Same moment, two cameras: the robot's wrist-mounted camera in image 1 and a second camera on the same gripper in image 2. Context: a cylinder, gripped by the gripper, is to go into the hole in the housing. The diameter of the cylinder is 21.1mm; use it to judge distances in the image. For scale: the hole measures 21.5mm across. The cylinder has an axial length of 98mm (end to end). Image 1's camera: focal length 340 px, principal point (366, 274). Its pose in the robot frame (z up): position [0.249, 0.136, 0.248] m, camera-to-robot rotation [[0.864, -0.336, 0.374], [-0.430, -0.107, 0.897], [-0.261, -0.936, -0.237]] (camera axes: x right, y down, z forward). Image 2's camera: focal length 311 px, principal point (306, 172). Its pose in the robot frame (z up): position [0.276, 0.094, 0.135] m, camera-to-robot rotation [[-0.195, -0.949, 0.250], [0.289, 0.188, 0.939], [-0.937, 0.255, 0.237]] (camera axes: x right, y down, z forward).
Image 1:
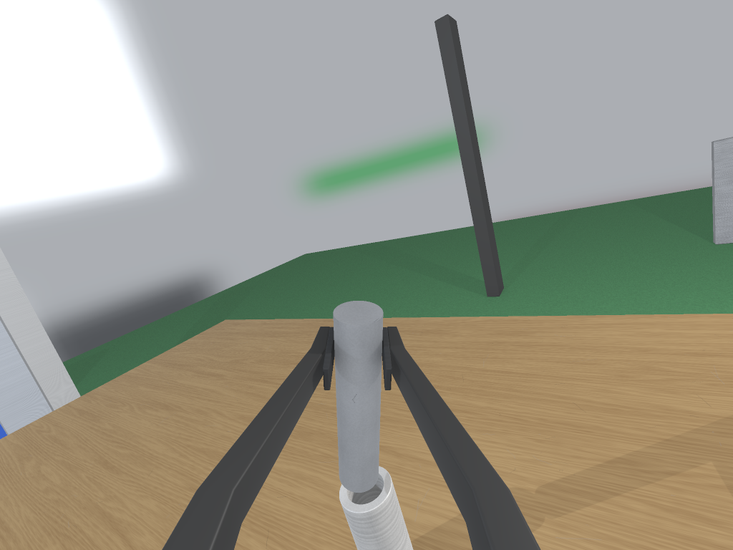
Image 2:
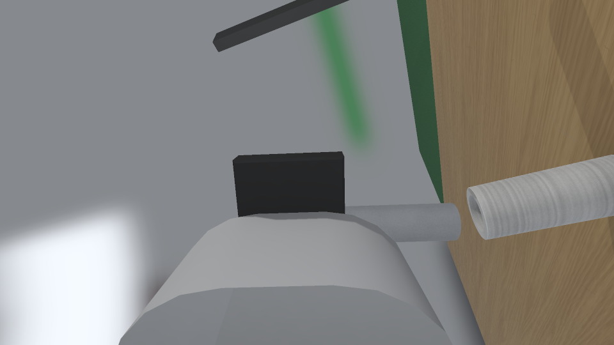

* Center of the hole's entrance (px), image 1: (365, 486)
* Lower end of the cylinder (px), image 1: (358, 473)
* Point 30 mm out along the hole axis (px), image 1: (350, 442)
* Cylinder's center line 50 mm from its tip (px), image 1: (358, 400)
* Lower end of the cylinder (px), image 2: (452, 221)
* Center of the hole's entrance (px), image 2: (476, 213)
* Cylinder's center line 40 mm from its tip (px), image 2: (381, 223)
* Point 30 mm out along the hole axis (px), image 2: (422, 224)
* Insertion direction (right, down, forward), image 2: [0.94, -0.26, -0.24]
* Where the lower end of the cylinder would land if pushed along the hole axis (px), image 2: (479, 216)
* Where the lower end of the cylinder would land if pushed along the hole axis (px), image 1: (365, 494)
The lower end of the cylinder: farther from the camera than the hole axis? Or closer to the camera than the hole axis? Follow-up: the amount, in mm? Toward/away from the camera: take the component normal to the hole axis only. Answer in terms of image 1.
Closer, 5 mm
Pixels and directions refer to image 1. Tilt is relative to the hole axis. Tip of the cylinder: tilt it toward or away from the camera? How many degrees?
Toward, 13°
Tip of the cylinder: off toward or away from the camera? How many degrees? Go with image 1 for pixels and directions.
Away, 13°
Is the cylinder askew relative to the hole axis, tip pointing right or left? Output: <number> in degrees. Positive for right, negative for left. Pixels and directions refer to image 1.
-12
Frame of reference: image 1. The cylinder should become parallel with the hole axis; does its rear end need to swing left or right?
Left
